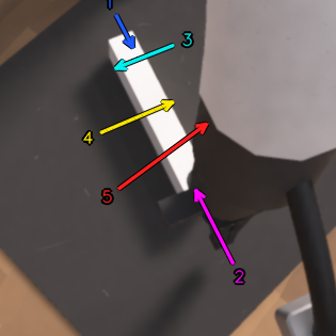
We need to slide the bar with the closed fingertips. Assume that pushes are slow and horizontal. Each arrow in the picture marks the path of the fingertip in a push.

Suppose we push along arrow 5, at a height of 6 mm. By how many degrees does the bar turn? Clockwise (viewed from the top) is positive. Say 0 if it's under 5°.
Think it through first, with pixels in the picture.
The push goes from (119, 188) to (206, 124).
In the picture, it goes mostly right.
The center of mass is at (159, 120). Projected to the push's height, it's at (158, 124).
The push's line passes below the center of mass.
Pushing right, below the center of mass, turns it counterclockwise.
Answer: -39
